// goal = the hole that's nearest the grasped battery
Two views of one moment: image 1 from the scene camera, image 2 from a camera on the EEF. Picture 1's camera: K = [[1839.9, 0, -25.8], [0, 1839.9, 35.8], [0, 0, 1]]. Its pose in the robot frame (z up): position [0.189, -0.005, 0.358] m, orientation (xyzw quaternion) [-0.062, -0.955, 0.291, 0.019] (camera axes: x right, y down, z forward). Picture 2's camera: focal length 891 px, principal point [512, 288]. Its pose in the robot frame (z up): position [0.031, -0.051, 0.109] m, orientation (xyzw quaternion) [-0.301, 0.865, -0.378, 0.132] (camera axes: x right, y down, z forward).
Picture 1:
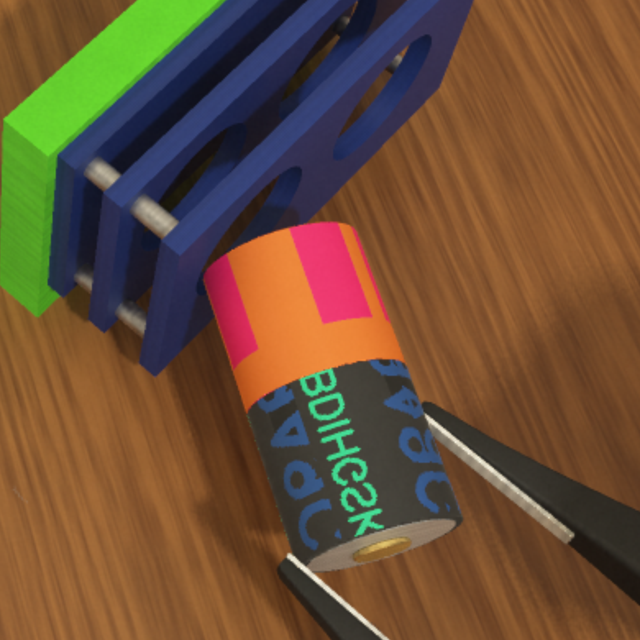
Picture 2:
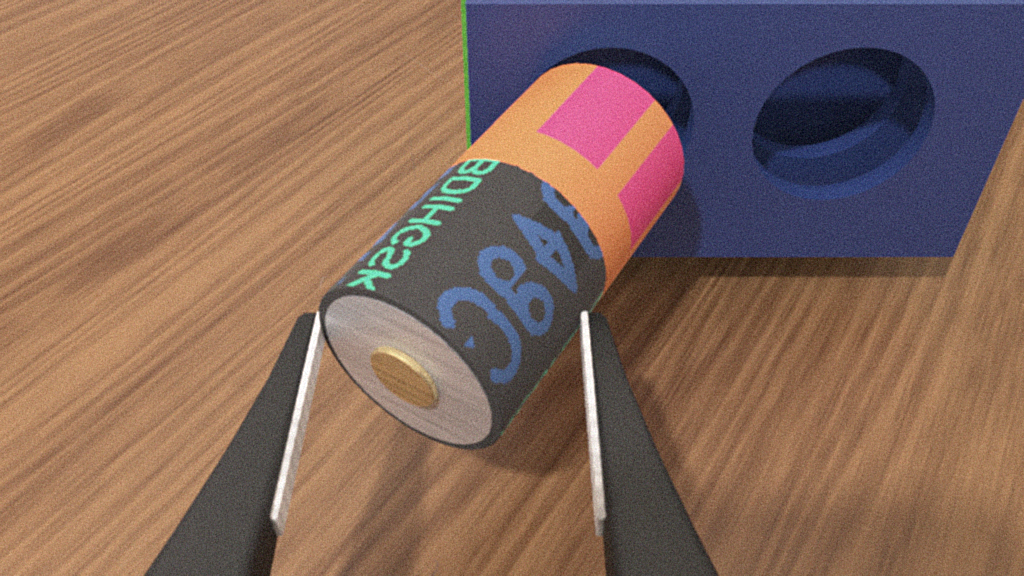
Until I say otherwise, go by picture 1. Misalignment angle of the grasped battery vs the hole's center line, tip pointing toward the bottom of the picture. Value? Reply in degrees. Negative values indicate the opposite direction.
-31
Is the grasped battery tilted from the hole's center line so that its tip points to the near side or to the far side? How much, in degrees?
far side, 10°
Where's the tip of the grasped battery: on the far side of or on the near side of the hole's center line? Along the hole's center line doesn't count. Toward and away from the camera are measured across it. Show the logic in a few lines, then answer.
Picture 1: tip at [279, 256], hole at [249, 231]
Picture 2: tip at [601, 143], hole at [604, 128]
Let g be the gap along the axis, d the offset away from picture 1's camera, and s the offset downward in picture 1
s ≈ 0.2 mm
In picture 1 it looks 7.9 mm out along the axis: 0.98 g + 0.22 d = 7.9
In picture 2 it looks 2.5 mm out along the axis: 0.55 g + 0.81 d + 0.23 s = 2.5
Solving: g = 8.7 mm, d = -2.9 mm
So: near side
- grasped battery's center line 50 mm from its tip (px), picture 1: [361, 490]
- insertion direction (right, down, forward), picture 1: [-0.72, -0.58, 0.39]
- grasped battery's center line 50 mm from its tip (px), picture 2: [448, 323]
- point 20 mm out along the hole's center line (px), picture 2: [613, 190]
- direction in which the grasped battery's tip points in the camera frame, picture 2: [0.52, -0.64, 0.56]
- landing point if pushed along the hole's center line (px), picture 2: [598, 117]
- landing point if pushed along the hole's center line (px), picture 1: [246, 230]
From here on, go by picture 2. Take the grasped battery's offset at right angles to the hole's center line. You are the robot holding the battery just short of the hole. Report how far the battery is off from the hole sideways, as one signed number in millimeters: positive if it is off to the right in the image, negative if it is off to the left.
-0.9 mm
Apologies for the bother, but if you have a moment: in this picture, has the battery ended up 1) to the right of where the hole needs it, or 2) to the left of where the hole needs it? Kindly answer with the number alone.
2
